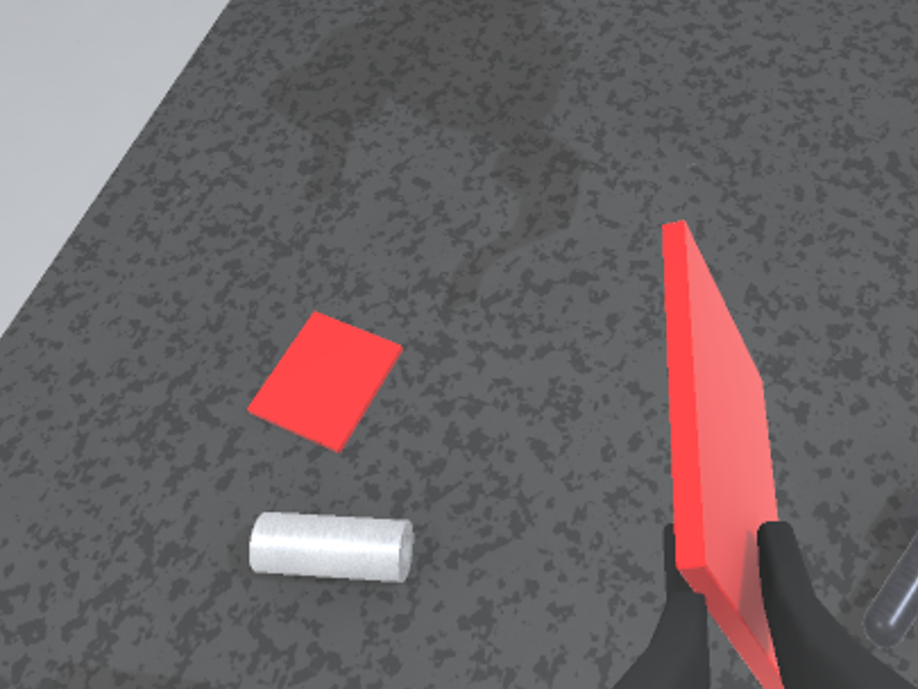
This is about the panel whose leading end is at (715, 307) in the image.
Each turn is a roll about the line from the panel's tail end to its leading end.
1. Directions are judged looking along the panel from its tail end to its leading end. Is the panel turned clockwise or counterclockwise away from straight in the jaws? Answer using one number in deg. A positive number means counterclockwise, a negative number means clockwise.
17
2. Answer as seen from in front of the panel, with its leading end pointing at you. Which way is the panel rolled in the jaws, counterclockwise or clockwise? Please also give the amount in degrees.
17° clockwise
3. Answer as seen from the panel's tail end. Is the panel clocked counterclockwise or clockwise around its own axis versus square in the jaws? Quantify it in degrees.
17° counterclockwise
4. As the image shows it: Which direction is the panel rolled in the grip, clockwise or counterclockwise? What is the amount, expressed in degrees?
17° counterclockwise
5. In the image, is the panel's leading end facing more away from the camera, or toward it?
Away
